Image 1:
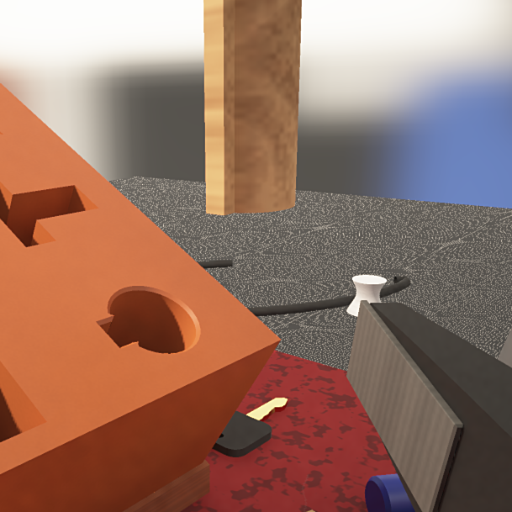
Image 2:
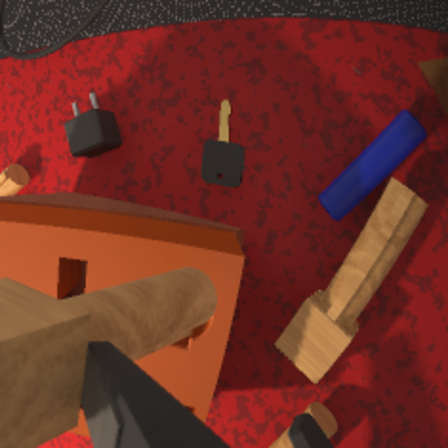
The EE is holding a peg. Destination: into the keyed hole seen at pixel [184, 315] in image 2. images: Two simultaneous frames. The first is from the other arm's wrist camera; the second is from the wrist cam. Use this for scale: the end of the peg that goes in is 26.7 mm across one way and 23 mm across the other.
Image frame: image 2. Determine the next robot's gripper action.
Swing the peg's back end 29° to the right, pivoting on its tip. Shift the peg 2.1 mm to the left and 20.7 mm away from the viewer. Then push it straight in.

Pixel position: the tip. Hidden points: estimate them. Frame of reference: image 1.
(251, 205)

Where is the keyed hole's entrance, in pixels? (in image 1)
(154, 318)

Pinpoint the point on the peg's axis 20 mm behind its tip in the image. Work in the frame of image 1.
(252, 128)

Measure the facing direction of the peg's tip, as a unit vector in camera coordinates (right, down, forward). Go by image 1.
[0.06, 0.94, 0.34]

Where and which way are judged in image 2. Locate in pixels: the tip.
(191, 296)

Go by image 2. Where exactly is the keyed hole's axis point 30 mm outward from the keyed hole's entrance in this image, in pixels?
(181, 338)

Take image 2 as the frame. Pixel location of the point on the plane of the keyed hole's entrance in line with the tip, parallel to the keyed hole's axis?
(193, 273)

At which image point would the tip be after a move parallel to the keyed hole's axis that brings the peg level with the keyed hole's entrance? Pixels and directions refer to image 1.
(203, 301)

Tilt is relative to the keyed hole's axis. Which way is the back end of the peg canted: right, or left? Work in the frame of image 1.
It's canted left.

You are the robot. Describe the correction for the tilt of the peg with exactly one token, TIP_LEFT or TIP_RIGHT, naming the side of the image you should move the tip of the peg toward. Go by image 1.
TIP_LEFT
